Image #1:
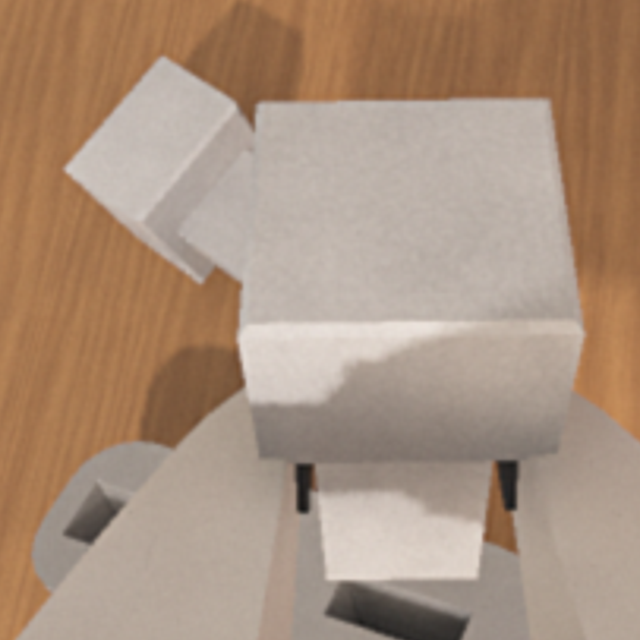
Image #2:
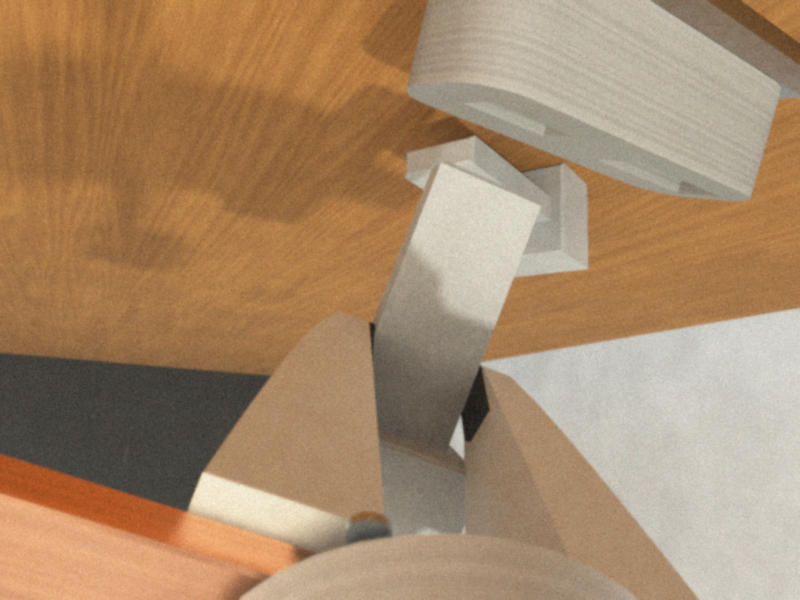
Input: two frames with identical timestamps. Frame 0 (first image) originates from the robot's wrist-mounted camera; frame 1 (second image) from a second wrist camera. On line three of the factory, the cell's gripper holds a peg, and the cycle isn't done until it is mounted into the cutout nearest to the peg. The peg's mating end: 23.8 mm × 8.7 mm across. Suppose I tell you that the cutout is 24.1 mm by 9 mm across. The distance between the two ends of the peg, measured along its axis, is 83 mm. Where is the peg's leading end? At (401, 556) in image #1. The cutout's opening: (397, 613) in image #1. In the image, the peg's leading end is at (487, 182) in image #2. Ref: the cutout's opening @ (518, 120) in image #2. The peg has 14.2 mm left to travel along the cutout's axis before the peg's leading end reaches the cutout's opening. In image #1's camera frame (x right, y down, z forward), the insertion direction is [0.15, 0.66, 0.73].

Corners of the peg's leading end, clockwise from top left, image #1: (334, 538), (467, 537), (469, 575), (333, 576)
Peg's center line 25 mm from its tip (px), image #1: (402, 480)
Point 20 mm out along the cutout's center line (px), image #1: (379, 553)
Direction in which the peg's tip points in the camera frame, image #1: [0.01, 0.61, 0.79]
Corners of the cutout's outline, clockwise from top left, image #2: (463, 103), (490, 101), (572, 136), (543, 136)
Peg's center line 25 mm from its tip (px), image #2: (446, 289)
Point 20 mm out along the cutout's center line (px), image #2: (495, 211)
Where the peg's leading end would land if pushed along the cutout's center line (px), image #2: (503, 118)
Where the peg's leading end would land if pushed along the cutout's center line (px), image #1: (412, 598)
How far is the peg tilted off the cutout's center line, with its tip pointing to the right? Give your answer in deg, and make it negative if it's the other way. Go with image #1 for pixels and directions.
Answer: -7
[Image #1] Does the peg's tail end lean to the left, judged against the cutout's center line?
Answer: No
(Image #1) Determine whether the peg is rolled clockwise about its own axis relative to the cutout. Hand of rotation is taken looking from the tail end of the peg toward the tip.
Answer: No
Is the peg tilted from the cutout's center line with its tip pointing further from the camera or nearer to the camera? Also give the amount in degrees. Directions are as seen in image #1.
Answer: 6° further
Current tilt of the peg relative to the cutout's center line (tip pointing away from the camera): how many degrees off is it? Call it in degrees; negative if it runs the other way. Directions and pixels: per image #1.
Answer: 6
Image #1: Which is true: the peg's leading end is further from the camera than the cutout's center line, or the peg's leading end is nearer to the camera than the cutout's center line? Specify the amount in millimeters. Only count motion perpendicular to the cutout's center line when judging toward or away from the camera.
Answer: 1.8 mm further
